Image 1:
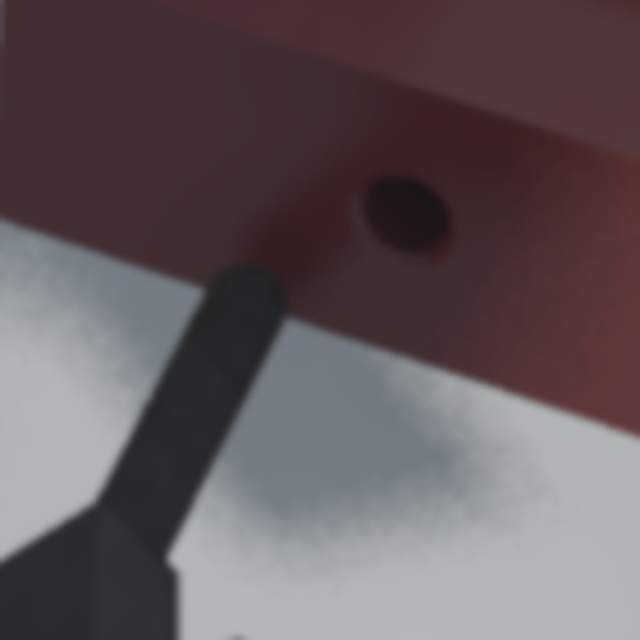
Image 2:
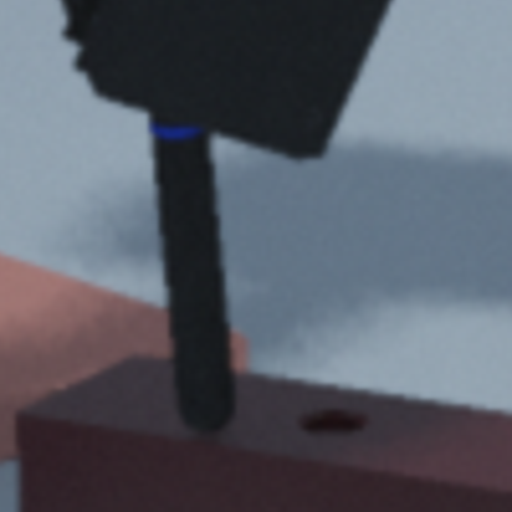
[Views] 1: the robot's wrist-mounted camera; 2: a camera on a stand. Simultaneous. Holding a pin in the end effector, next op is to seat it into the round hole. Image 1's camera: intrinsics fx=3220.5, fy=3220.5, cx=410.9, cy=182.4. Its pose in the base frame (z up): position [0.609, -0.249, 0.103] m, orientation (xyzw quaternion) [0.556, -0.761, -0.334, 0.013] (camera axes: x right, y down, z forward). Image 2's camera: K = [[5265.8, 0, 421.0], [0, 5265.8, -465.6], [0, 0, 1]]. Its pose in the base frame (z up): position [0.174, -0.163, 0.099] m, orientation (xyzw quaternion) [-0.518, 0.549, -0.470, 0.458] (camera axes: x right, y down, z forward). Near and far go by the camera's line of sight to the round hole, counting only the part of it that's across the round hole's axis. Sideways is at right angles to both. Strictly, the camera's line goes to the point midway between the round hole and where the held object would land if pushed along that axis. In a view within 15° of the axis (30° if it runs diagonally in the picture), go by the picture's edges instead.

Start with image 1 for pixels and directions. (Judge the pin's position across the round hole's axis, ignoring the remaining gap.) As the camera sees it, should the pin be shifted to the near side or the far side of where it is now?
the near side
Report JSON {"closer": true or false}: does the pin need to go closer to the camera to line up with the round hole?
{"closer": true}
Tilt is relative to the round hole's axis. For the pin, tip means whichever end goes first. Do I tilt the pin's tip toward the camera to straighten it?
No.
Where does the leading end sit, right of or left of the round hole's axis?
left
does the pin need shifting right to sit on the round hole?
yes
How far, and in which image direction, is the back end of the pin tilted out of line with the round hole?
6° to the right
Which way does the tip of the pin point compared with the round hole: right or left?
Left
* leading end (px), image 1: (260,276)
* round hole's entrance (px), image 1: (402,220)
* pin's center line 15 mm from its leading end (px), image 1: (147,498)
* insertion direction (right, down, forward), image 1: [0.35, -0.52, 0.78]
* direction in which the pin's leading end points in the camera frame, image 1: [0.33, -0.68, 0.65]
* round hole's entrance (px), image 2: (332,422)
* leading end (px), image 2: (209,429)
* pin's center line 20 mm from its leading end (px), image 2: (185,181)
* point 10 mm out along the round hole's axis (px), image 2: (330,289)
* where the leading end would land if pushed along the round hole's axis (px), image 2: (209,432)
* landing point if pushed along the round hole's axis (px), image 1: (262,274)
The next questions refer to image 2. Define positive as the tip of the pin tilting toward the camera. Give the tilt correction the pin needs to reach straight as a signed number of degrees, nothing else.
11
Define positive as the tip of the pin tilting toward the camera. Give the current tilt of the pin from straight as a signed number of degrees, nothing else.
-11
